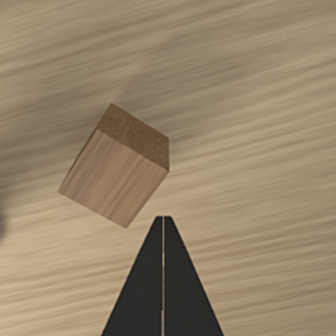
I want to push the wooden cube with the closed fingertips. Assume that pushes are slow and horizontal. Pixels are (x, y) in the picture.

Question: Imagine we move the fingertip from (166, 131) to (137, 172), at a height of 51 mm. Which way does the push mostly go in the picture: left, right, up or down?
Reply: down

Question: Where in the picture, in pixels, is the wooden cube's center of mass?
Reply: (118, 162)

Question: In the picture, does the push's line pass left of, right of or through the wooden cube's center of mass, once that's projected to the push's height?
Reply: Right of it

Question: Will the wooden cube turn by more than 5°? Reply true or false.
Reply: true
